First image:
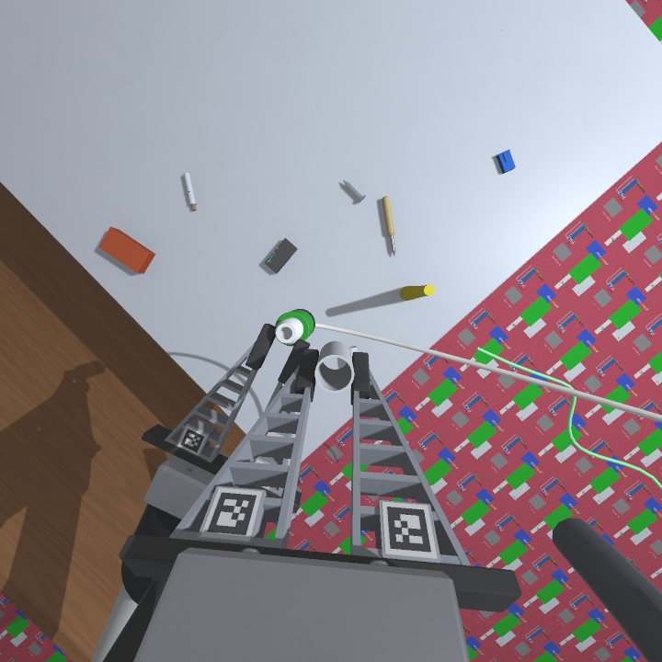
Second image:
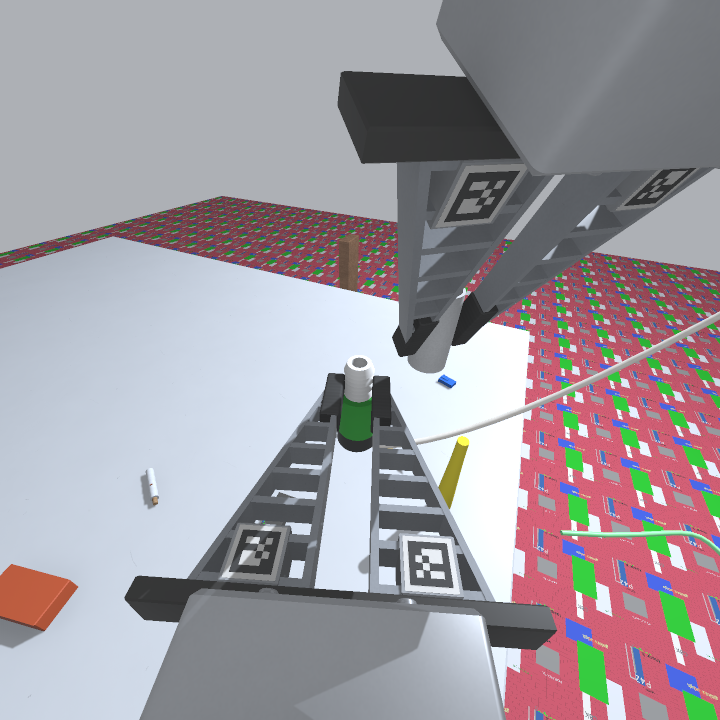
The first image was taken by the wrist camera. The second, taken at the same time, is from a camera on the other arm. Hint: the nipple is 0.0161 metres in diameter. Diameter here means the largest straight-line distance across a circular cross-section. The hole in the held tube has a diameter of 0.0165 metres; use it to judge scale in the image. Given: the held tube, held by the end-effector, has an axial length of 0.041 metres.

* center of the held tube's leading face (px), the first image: (335, 356)
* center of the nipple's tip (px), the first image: (285, 333)
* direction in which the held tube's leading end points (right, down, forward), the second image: [-0.06, 0.77, 0.63]

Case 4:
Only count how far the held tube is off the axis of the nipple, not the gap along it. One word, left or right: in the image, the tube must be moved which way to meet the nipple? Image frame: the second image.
left

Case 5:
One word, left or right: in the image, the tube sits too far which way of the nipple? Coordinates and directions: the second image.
right
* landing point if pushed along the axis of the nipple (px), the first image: (335, 355)
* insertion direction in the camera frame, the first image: [0.05, -0.12, 0.99]
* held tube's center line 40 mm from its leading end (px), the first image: (334, 373)
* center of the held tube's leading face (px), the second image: (426, 361)
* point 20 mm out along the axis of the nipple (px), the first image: (278, 337)
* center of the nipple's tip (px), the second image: (359, 362)

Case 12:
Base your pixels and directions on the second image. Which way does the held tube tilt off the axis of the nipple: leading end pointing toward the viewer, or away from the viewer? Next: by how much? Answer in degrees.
toward, 1°
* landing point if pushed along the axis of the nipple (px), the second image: (425, 365)
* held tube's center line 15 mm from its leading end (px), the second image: (431, 337)
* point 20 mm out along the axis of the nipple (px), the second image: (360, 330)
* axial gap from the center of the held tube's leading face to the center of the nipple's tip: 2.4 mm
